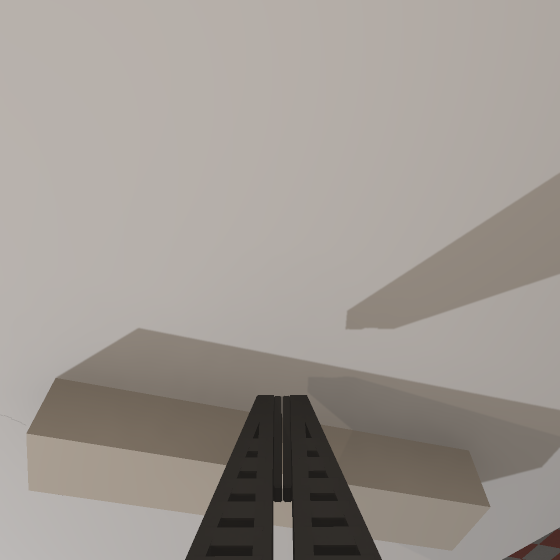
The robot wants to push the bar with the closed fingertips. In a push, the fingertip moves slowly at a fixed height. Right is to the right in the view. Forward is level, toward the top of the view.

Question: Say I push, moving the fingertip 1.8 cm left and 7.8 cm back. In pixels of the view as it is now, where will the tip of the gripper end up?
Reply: (231, 556)

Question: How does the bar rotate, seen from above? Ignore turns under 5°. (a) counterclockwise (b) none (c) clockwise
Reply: a
